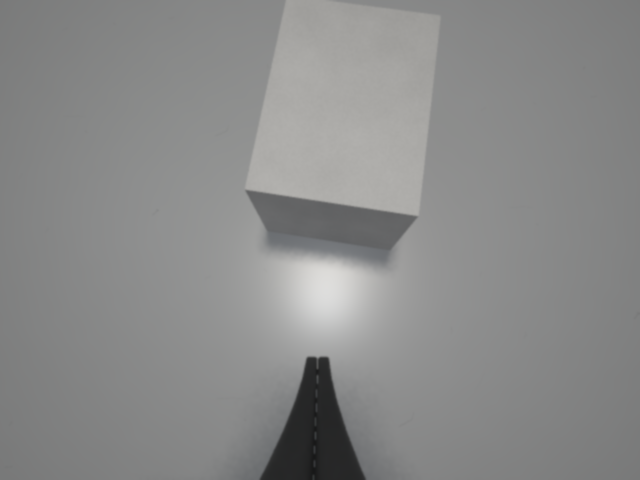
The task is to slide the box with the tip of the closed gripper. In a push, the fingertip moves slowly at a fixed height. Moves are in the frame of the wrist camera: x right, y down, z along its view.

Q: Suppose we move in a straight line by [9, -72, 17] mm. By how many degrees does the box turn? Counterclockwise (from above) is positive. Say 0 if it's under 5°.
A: 0
